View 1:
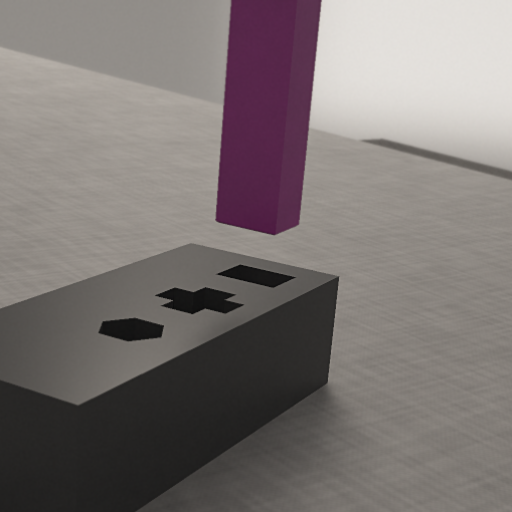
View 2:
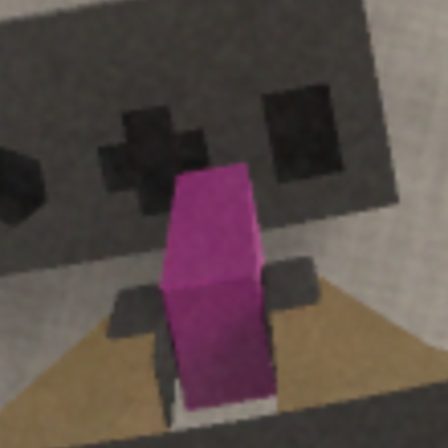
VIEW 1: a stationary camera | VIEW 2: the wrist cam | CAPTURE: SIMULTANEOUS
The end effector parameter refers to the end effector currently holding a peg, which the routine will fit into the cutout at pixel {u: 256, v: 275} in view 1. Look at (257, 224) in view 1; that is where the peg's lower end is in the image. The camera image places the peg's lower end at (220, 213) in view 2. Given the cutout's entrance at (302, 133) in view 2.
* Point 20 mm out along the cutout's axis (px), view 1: (263, 190)
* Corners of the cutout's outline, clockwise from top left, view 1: (215, 274), (240, 264), (296, 277), (273, 287)
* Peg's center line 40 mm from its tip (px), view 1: (274, 26)
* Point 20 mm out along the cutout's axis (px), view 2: (312, 151)
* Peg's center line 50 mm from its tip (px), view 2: (220, 302)
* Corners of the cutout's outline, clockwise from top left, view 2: (260, 95), (328, 82), (344, 171), (277, 184)
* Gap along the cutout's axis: 16 mm
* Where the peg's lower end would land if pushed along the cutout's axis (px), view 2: (219, 194)
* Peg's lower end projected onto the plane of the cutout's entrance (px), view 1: (251, 297)
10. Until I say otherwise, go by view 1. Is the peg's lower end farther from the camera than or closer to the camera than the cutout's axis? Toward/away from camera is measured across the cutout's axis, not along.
Closer
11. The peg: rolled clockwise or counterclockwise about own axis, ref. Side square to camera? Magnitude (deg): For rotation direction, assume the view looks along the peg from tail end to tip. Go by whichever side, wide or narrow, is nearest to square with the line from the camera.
Clockwise, 28°
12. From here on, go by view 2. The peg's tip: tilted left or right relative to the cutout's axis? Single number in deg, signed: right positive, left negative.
1
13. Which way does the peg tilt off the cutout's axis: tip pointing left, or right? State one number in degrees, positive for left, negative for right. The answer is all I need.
-1
